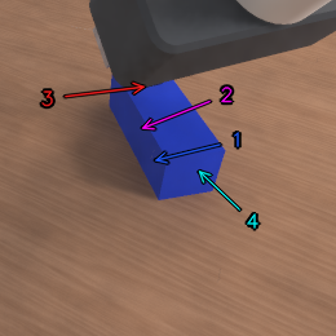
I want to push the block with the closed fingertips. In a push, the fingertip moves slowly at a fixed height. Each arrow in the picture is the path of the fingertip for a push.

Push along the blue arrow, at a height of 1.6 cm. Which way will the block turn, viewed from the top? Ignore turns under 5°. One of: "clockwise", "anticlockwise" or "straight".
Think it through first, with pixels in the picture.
The push goes from (220, 144) to (156, 160).
In the picture, it goes mostly left.
The center of mass is at (159, 124).
The push's line passes below the center of mass.
Pushing left, below the center of mass, turns it clockwise.
Answer: clockwise
